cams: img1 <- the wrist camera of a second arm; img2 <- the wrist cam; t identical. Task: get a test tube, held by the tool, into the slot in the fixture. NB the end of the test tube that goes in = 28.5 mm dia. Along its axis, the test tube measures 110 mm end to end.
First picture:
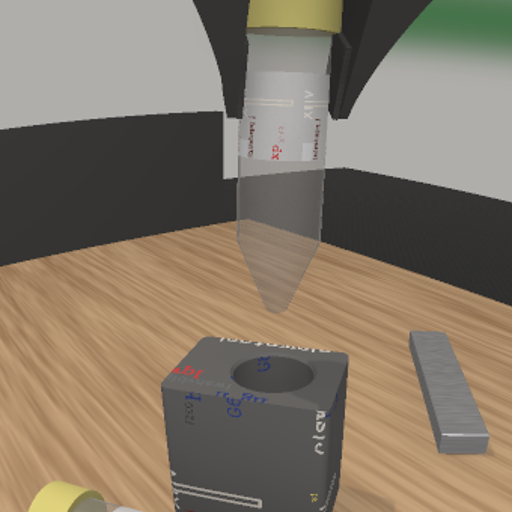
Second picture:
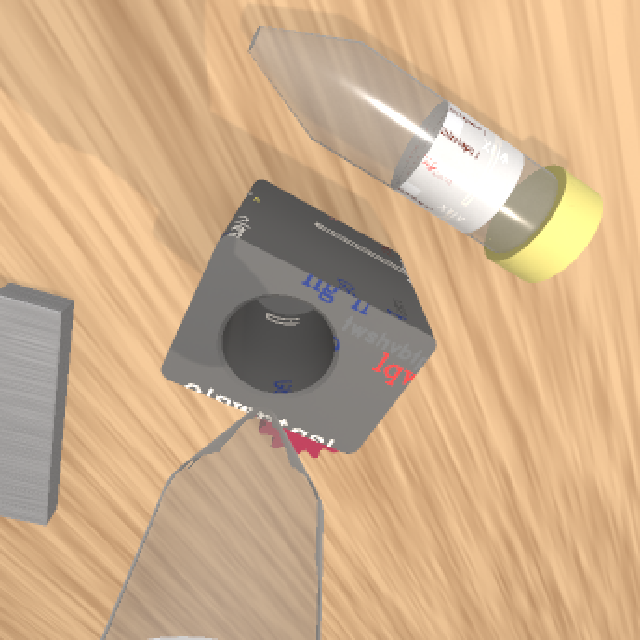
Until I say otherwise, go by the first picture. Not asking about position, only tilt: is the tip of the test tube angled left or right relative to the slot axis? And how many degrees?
1.2° left
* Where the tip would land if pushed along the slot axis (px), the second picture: x=271, y=366
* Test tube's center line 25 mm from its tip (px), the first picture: x=278, y=241
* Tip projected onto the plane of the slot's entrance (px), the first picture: x=275, y=364
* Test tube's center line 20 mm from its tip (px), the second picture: x=247, y=488

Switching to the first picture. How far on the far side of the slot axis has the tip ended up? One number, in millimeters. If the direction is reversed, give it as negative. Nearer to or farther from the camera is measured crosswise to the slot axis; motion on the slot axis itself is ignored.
5.4

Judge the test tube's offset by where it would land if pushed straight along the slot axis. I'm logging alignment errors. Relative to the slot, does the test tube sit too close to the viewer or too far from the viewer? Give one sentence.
It sits too far from the viewer.
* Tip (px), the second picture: x=261, y=420
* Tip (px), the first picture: x=276, y=309
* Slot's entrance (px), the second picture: x=278, y=350
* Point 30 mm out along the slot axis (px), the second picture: x=265, y=425
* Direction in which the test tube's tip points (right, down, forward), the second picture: [0.02, -0.48, 0.88]
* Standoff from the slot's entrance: 22.0 mm
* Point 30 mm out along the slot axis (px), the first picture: x=273, y=293
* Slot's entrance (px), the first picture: x=273, y=371

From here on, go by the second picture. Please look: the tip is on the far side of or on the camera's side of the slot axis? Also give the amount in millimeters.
5.4 mm to the far side

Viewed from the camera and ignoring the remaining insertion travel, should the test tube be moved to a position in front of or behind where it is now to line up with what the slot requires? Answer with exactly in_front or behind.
in_front
